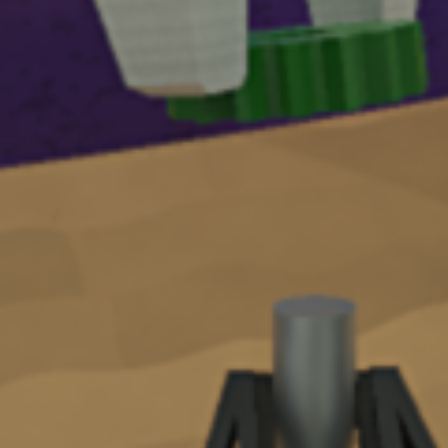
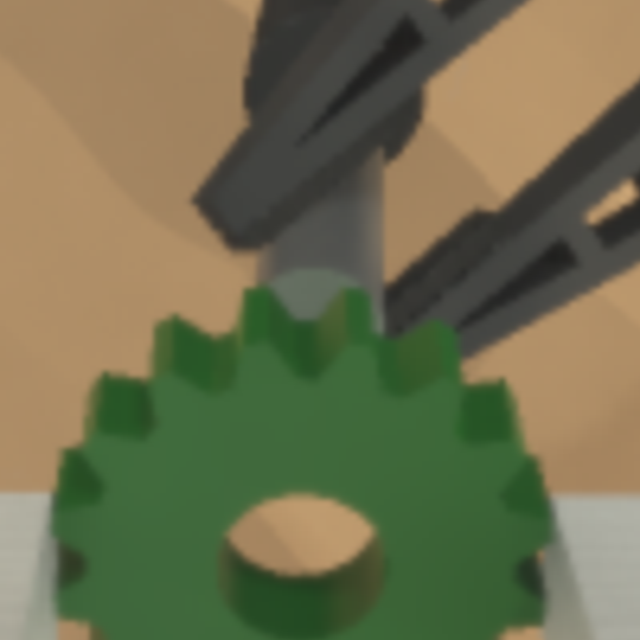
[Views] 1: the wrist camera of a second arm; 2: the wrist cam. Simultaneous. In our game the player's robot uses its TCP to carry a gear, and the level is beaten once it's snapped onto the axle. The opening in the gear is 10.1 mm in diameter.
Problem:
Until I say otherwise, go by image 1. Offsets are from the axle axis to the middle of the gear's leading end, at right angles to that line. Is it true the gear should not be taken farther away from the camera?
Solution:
Yes

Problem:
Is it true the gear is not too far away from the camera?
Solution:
No

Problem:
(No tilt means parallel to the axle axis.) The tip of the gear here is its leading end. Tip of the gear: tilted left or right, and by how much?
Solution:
Right by 5°
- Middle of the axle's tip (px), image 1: [313, 306]
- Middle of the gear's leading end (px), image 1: [298, 101]
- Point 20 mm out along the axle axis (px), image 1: [312, 139]
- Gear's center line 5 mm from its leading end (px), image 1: [293, 58]
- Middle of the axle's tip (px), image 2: [314, 333]
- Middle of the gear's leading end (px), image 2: [299, 504]
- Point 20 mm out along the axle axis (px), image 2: [305, 447]
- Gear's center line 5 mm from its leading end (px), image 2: [300, 545]
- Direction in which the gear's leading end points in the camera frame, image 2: [0.00, -0.45, 0.89]
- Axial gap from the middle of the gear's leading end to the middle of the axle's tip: 24.4 mm
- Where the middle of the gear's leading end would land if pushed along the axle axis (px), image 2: [311, 358]
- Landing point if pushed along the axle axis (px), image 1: [300, 303]
